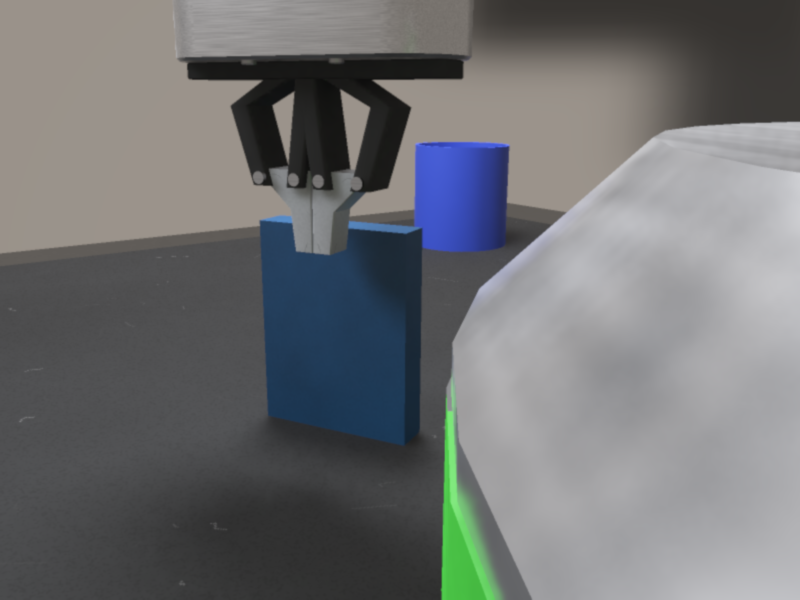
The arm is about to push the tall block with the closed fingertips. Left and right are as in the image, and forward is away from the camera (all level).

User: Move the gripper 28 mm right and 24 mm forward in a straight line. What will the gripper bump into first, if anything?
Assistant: The tall block
